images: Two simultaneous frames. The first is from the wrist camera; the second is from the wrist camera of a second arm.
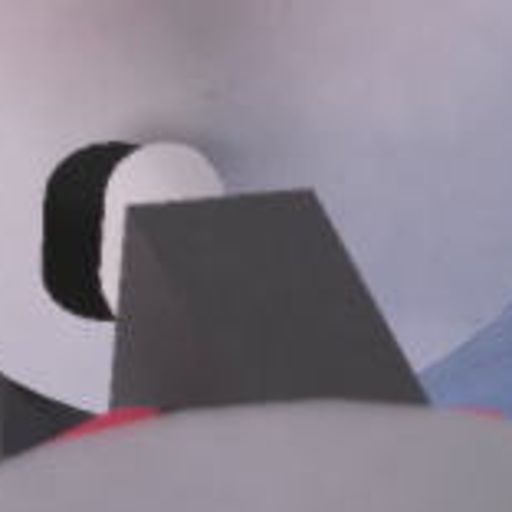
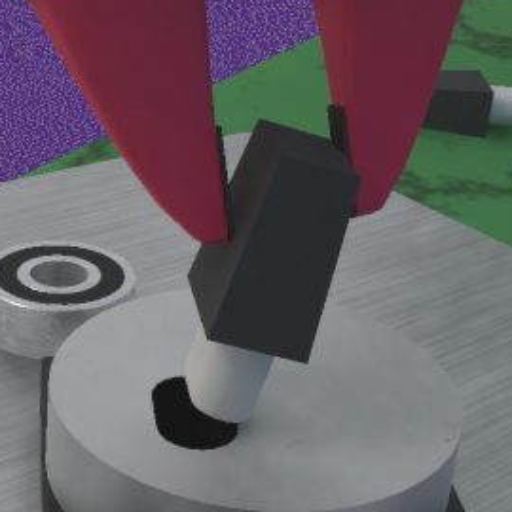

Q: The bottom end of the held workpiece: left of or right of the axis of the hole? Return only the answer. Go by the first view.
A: Right
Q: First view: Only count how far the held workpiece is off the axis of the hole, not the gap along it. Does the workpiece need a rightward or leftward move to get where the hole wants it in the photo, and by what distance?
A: Leftward, 5.4 mm
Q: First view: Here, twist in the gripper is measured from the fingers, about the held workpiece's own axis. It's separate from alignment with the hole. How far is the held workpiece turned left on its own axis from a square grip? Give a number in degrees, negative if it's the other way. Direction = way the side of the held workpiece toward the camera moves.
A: -10
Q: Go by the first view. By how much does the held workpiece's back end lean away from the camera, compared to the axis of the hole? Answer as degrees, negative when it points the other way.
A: -1
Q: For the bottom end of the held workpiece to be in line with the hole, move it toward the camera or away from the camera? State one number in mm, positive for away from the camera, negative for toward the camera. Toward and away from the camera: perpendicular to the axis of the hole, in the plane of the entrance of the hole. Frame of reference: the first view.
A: 2.6
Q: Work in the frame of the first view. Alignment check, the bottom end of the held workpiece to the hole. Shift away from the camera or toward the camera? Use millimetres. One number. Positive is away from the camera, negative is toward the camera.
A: 2.6
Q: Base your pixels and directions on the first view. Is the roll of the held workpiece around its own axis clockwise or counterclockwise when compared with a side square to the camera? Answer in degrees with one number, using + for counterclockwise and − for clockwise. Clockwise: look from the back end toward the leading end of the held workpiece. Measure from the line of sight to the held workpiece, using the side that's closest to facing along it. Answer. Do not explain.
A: -30
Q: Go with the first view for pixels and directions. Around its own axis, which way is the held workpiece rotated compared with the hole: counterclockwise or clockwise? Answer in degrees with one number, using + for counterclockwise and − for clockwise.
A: 0
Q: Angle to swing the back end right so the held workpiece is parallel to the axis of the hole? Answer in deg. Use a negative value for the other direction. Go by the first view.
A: -15
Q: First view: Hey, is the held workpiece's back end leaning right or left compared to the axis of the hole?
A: Right
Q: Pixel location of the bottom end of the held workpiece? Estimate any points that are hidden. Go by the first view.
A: (153, 227)
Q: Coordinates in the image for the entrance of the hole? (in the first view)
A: (110, 237)
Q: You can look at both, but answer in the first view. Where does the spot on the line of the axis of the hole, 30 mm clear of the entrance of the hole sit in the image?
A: (122, 408)
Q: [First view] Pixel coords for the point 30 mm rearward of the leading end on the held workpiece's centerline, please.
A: (243, 383)
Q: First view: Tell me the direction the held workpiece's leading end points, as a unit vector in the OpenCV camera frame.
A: [-0.37, -0.67, 0.65]
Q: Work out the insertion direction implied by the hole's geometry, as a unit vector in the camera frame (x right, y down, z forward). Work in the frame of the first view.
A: [-0.12, -0.73, 0.67]
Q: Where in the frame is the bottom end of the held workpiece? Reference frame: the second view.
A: (216, 393)
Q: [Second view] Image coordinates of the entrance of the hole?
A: (194, 411)
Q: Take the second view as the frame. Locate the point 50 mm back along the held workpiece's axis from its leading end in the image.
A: (297, 176)
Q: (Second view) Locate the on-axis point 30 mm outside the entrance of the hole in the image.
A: (206, 282)
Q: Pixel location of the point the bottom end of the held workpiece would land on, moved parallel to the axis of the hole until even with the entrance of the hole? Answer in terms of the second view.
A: (215, 402)
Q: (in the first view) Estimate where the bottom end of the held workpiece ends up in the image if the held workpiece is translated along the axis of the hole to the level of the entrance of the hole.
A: (152, 217)
